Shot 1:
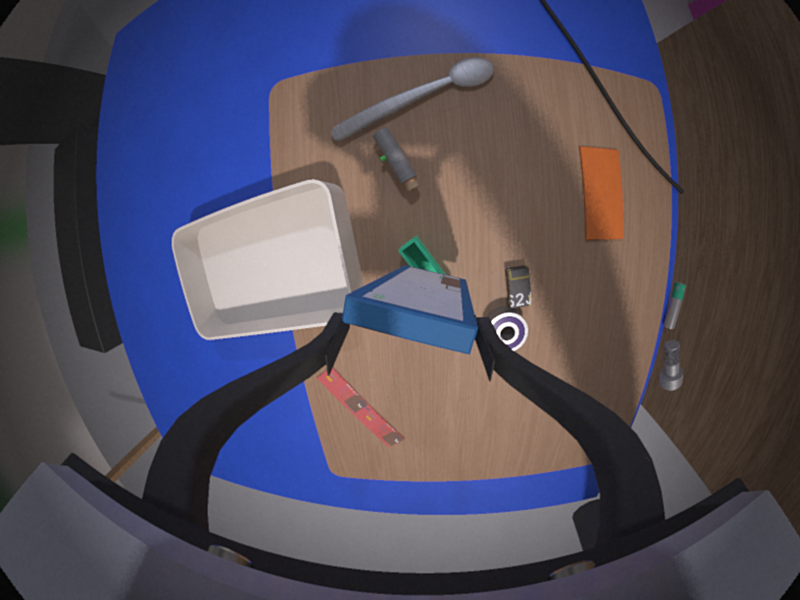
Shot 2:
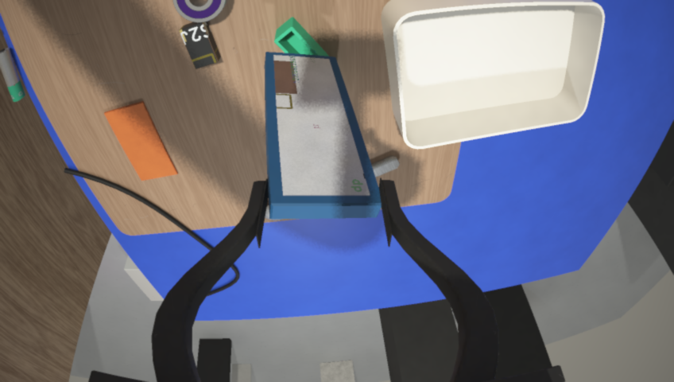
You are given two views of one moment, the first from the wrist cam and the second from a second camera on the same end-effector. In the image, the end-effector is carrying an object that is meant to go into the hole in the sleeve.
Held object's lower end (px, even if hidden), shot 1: x=434, y=278
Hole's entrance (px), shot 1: x=427, y=271
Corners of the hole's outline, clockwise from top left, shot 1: x=401, y=251, x=414, y=241, x=451, y=292, x=439, y=300
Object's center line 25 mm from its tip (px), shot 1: x=431, y=283
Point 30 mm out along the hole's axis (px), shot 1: x=426, y=280
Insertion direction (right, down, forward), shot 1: [0.10, -0.28, 0.95]
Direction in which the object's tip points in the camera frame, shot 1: [0.18, -0.19, 0.97]
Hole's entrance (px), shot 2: x=308, y=60
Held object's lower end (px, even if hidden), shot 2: x=299, y=59
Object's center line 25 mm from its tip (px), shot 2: x=303, y=78
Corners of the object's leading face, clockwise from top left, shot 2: x=266, y=52, x=333, y=57, x=331, y=67, x=265, y=63
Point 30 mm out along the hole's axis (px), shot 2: x=309, y=79
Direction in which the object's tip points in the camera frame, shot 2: [-0.16, -0.76, 0.63]
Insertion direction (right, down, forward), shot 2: [-0.09, -0.70, 0.71]
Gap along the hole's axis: 6.5 mm
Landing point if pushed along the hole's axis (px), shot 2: x=299, y=56
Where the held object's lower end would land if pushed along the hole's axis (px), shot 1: x=434, y=276
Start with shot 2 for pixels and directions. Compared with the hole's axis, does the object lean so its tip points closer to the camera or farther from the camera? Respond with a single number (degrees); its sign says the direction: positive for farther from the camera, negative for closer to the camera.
-6
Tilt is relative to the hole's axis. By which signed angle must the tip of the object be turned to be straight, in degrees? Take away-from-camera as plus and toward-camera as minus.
+6°
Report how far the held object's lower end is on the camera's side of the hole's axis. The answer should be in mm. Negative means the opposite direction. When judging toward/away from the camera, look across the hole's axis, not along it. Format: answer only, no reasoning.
3.7
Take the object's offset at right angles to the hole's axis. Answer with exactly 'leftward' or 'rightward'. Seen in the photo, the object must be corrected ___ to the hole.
rightward
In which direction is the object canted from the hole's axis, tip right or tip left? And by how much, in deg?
4 deg left
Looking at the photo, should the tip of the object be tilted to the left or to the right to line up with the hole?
To the right.
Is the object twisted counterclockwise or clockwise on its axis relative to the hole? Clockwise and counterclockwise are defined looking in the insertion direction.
Counterclockwise
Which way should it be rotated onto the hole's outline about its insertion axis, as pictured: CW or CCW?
CW
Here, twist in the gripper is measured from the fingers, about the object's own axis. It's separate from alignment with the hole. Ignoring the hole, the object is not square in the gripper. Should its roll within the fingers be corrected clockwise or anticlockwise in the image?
Anticlockwise
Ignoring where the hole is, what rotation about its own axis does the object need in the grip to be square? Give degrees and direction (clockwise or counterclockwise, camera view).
10° counterclockwise
